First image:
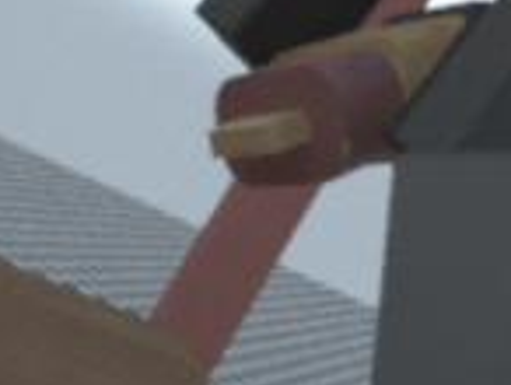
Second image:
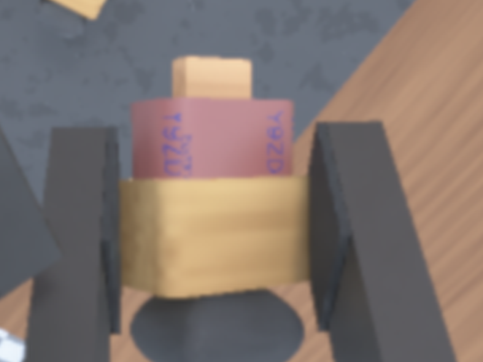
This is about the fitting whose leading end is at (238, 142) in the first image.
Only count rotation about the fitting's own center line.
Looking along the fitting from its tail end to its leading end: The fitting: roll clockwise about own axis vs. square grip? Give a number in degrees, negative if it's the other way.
+32
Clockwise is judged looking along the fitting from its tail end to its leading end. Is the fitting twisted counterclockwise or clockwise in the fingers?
Clockwise
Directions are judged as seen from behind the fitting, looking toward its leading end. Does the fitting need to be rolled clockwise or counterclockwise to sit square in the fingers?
Counterclockwise
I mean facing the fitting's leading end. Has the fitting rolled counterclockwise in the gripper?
Yes
